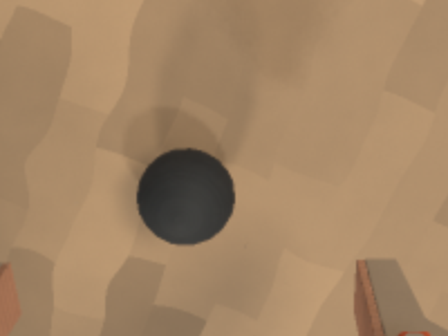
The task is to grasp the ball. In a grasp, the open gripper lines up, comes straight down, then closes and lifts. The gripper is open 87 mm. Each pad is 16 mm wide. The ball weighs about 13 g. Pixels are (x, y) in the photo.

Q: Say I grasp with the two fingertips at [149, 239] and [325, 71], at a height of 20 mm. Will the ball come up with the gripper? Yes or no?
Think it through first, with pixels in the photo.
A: Way in: clear.
The fingers overlap it by 15 mm from their tips.
Width at the pads: 32 mm
Once gripped, the pads press on it about 10° from head-on.
Weight: about 13 g
Center of mass: [186, 196], 1 mm horizontally from the middle of where it's gripped
The pads can hold that.
Answer: Yes
